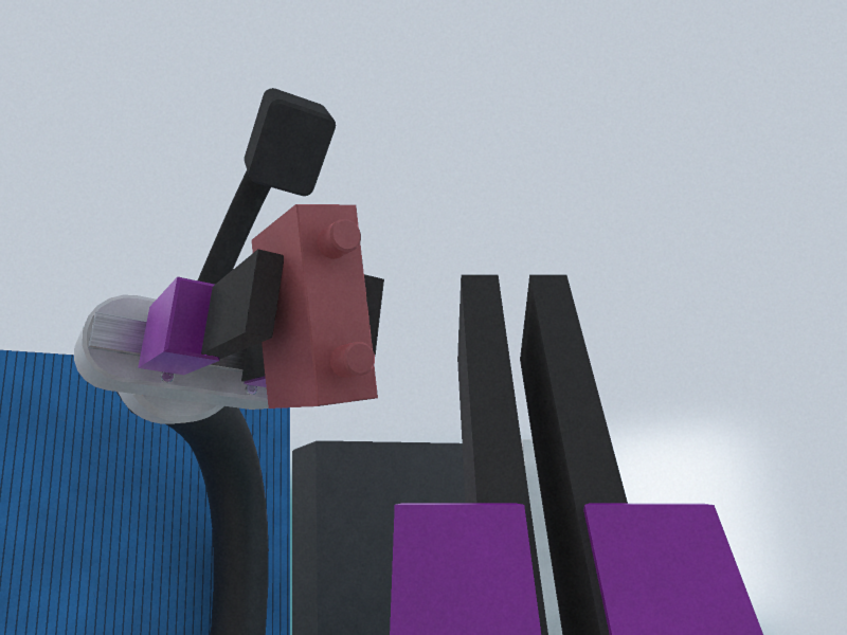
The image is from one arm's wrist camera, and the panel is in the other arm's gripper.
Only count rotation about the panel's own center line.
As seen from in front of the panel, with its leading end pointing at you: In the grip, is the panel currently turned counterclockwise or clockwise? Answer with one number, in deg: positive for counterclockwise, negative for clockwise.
15.0
